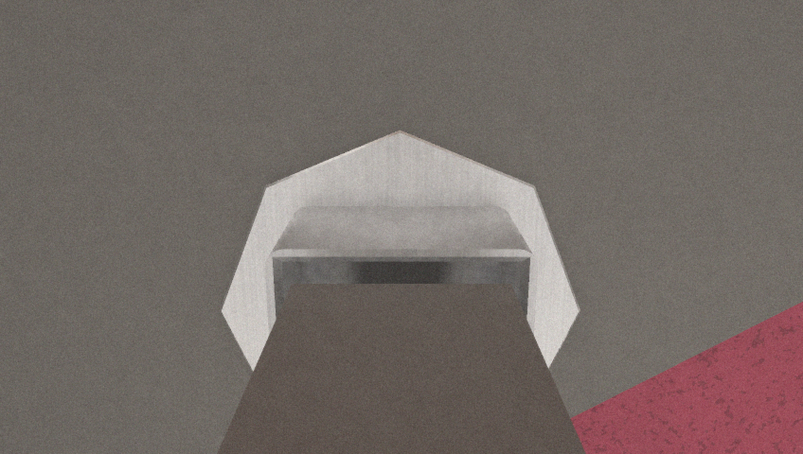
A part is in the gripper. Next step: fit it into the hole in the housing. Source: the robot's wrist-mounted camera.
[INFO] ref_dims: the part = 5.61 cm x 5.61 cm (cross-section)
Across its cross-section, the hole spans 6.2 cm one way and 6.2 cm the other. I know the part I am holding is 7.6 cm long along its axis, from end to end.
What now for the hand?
It's lined up and straight, so push it straight in.
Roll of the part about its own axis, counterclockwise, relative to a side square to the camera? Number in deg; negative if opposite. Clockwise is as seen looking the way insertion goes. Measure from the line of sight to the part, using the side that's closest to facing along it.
0
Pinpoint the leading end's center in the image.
(401, 381)
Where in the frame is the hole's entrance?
(401, 372)
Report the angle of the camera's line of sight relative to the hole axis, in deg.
29 degrees
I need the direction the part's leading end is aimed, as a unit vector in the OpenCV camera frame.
[0.00, -0.28, 0.96]
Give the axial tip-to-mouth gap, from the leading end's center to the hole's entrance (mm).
1.7 mm
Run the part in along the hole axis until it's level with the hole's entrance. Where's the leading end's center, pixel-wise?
(401, 378)
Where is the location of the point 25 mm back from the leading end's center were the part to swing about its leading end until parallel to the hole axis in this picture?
(401, 435)
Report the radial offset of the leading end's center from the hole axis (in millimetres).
1.7 mm
